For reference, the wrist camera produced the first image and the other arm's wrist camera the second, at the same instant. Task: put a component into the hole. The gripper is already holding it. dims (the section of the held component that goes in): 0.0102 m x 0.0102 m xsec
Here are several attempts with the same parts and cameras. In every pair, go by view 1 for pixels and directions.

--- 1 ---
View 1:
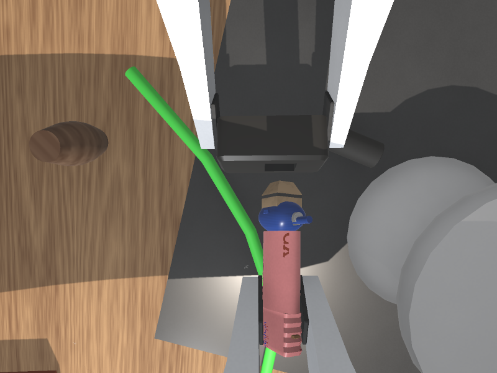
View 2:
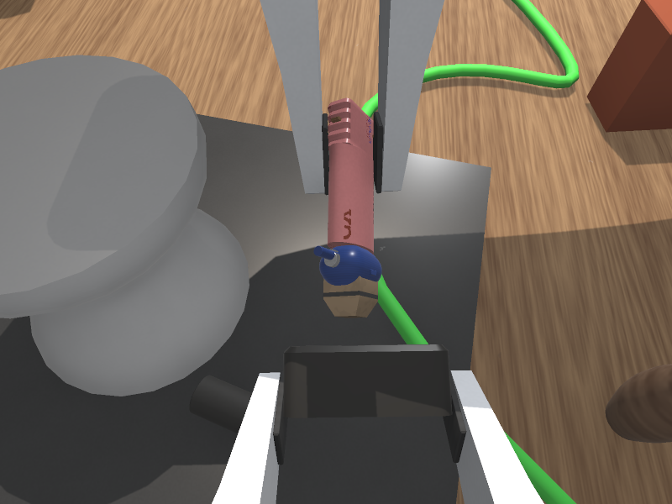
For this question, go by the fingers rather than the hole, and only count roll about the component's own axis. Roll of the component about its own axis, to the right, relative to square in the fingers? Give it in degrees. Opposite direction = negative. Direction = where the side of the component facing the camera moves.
30.3
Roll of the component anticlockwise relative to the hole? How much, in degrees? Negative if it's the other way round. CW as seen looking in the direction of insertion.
-30.3
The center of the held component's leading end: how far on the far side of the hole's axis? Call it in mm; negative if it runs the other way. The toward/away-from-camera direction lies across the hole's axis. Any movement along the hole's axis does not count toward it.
-5.9
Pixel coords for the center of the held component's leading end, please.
(281, 182)
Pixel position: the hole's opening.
(280, 167)
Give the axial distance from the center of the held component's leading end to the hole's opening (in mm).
7.0

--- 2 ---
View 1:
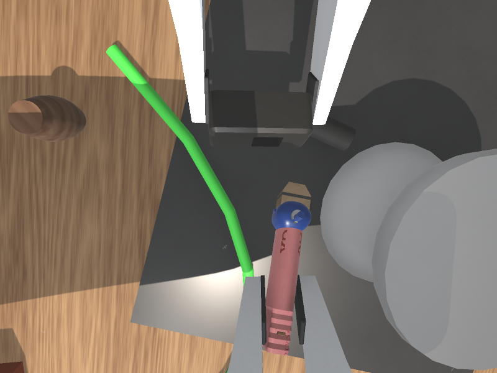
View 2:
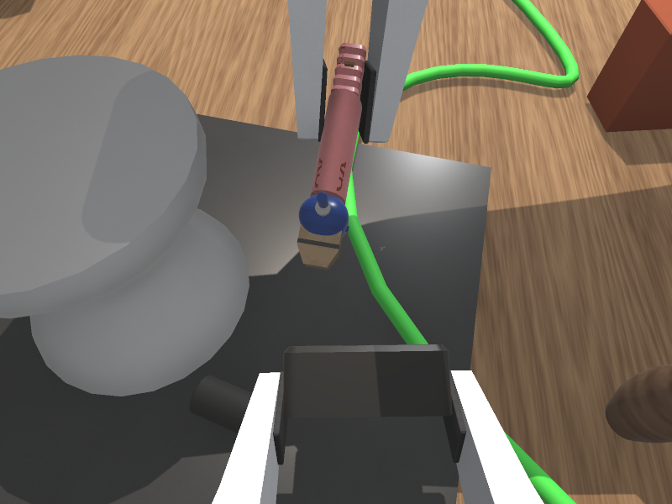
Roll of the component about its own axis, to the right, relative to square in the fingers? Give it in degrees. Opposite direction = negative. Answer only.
8.4
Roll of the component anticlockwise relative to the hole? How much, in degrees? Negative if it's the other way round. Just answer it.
-0.9
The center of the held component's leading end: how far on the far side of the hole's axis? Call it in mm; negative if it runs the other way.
-6.8
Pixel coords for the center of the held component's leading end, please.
(294, 185)
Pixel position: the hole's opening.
(266, 142)
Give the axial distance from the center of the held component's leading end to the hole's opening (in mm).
19.4

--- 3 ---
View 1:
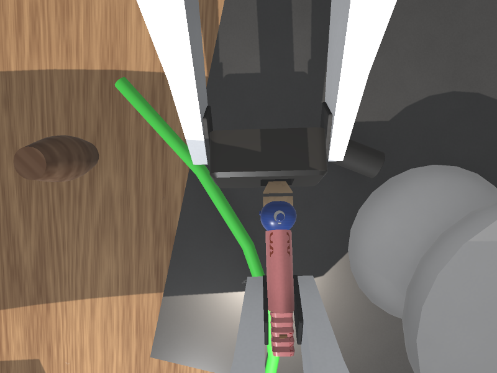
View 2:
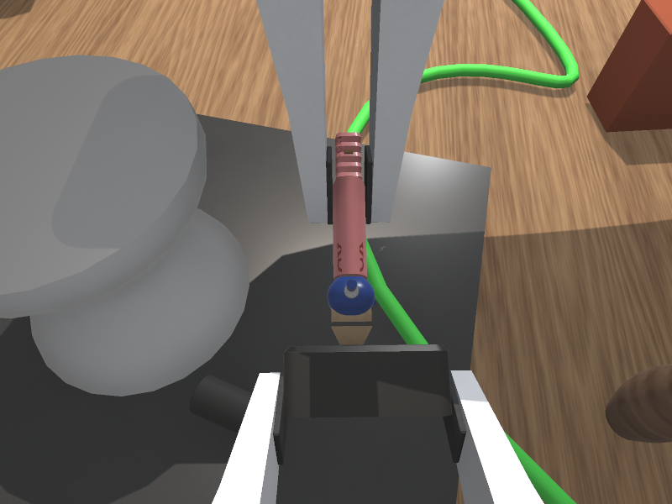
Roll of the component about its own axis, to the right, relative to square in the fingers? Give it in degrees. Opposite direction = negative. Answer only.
0.0
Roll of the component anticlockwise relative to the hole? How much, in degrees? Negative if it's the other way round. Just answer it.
0.0
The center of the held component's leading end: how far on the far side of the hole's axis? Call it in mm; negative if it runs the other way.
0.0
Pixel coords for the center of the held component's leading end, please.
(276, 182)
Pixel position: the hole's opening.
(276, 182)
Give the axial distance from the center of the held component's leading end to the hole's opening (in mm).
0.1

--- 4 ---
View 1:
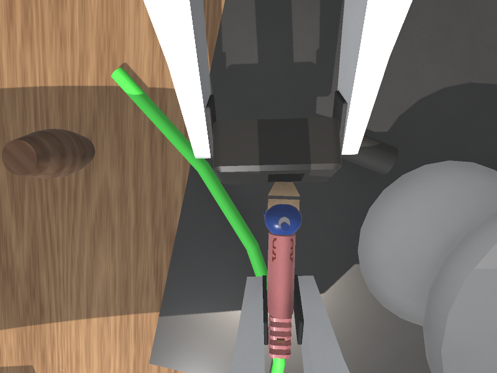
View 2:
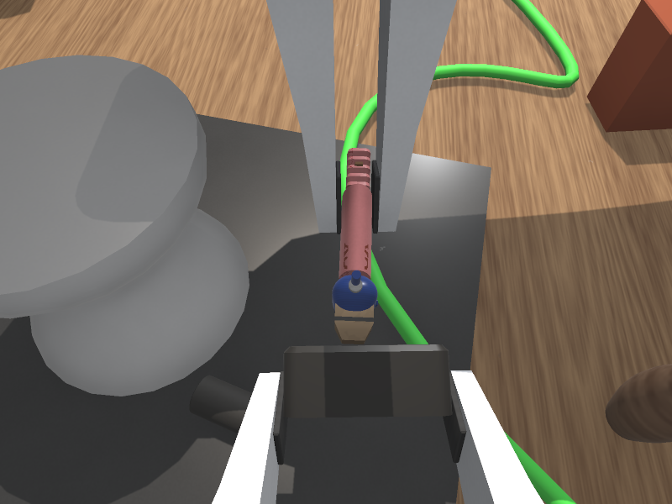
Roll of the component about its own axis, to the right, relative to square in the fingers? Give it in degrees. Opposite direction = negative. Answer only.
-0.3
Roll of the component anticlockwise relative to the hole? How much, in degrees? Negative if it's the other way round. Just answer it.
0.0
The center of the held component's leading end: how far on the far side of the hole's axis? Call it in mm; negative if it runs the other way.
3.2
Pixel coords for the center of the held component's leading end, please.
(283, 182)
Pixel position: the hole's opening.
(285, 177)
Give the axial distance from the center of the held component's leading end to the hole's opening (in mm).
0.8

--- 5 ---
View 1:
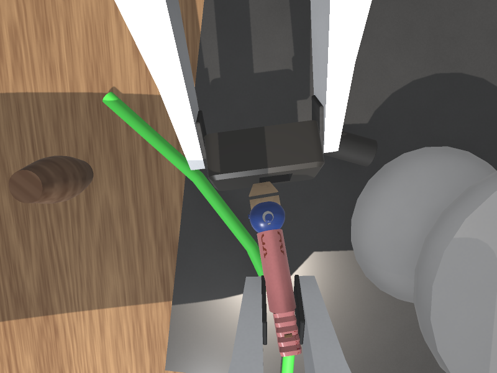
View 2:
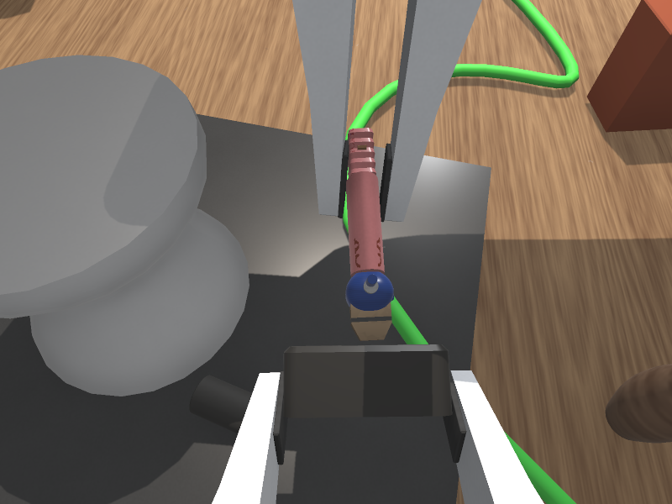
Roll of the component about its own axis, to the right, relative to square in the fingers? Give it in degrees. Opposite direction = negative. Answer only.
0.0
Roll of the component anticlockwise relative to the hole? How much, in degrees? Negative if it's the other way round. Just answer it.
0.0
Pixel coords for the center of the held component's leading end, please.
(261, 184)
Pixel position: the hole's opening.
(275, 179)
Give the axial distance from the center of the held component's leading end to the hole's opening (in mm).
1.2
